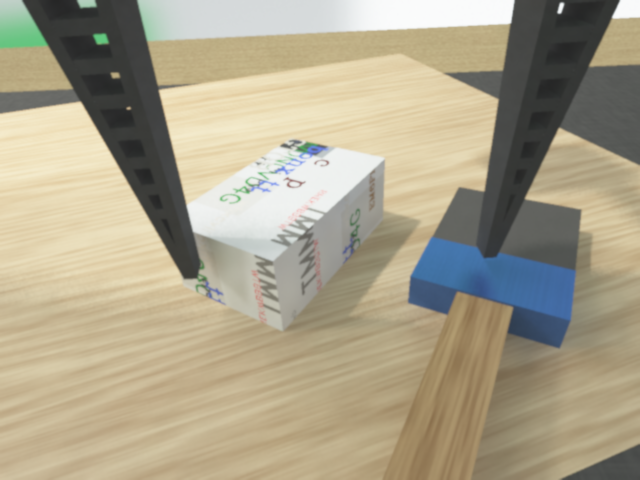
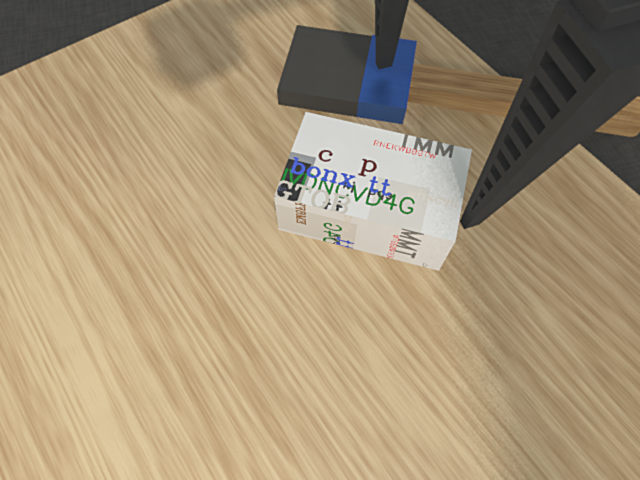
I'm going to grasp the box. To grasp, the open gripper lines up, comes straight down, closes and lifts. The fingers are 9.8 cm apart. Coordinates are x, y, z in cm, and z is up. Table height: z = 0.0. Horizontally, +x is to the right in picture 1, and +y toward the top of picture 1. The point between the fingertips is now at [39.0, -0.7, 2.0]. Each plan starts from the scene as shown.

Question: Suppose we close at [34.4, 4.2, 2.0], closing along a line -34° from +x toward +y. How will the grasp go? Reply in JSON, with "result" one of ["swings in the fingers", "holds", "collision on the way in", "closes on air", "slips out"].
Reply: {"result": "collision on the way in"}

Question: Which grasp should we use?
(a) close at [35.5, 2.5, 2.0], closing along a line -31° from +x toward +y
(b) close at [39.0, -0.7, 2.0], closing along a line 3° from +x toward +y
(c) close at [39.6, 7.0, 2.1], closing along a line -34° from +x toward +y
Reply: (a)

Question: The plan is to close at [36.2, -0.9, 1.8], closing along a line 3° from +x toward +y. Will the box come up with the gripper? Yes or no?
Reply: No

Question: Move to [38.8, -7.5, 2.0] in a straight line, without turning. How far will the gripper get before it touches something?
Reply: All the way

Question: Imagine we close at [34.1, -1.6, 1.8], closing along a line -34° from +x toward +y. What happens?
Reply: The fingers miss it, and close on air.

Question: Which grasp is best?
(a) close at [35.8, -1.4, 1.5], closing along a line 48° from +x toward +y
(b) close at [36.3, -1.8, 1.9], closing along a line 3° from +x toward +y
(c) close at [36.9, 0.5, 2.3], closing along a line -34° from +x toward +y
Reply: (c)

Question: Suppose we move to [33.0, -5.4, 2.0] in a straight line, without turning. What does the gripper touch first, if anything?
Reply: Nothing
